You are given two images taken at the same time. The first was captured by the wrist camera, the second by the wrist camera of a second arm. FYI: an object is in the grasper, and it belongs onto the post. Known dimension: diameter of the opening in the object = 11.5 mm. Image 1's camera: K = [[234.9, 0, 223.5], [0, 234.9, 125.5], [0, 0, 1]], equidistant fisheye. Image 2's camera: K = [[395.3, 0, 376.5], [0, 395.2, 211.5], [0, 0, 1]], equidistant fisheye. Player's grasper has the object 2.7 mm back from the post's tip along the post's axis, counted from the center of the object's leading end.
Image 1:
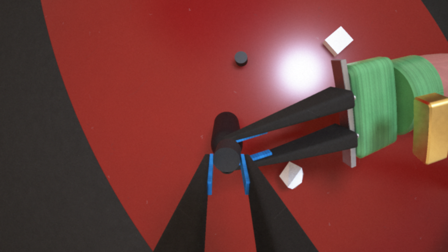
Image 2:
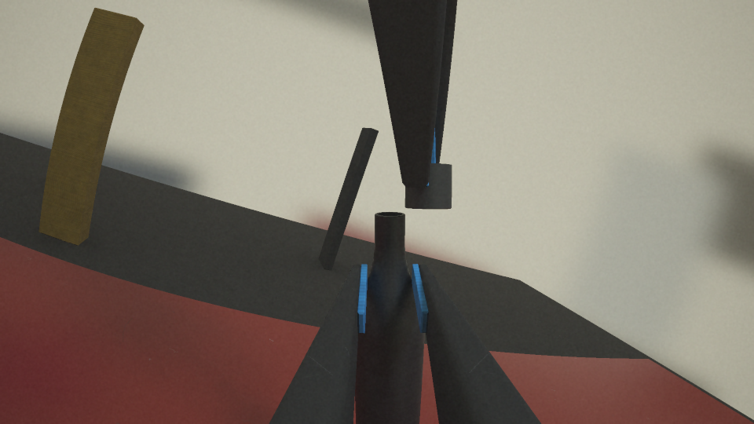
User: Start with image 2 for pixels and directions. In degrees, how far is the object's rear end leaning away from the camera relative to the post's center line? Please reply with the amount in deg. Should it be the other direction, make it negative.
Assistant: 6
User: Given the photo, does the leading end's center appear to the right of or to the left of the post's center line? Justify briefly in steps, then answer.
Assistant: Leading end at (428, 208), post at (390, 214)
Gap along the axis ≈ 2.7 mm
Pushed straight on, it lands at (428, 215)
Its miss has a component of 38.2 px to the right
Scale that way ≈ 2.85 px/mm
Offset = 38.2 / 2.85 = 13.4 mm
=> Right
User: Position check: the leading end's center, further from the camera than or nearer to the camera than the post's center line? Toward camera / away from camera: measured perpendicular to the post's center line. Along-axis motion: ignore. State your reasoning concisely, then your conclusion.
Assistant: Image 2: leading end at (428, 208), post at (390, 214)
Image 1: leading end at (228, 150), post at (227, 167)
Let g be the gap along the axis, d the offset away from image 2's camera, and s the offset to the right in image 2
s ≈ 13.4 mm
In image 2 it looks 2.1 mm out along the axis: 0.99 g + 0.16 d - 0.01 s = 2.1
In image 1 it looks 1.1 mm across the axis (right is positive): -0.99 d - 0.16 s = 1.1
Solving: g = 2.8 mm, d = -3.3 mm
=> Nearer
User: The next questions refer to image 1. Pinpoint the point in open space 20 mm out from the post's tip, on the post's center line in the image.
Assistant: (227, 182)
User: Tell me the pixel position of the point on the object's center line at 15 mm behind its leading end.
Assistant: (226, 160)
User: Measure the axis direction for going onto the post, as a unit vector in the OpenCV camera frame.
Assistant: [0.00, -0.29, 0.96]
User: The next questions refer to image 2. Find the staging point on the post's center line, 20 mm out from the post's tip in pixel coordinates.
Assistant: (390, 157)
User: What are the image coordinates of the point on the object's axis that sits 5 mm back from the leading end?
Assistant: (428, 193)
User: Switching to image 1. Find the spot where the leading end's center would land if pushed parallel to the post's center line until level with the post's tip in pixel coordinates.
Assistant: (228, 148)
